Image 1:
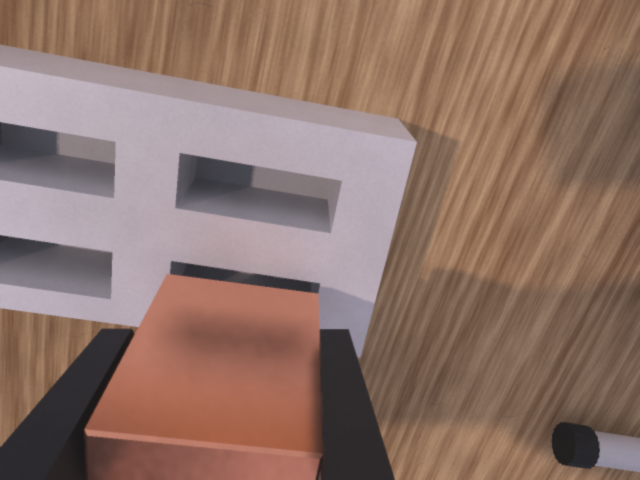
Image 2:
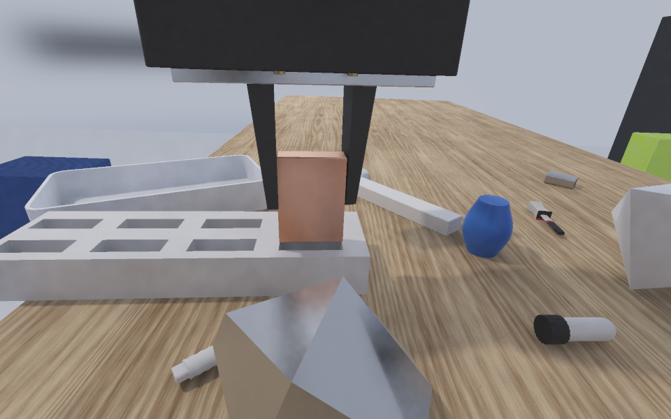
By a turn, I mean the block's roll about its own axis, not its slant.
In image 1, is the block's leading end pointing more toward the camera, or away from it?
Away

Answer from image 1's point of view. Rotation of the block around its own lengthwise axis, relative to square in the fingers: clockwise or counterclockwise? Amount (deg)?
Clockwise, 8 degrees

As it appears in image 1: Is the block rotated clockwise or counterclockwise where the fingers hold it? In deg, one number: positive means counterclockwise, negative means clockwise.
-8

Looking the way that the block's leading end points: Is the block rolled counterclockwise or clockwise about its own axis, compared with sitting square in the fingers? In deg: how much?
Clockwise, 8 degrees

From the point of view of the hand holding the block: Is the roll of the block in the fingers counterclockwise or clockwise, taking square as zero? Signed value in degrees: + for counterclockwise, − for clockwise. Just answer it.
-8

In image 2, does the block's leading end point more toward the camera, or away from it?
Away
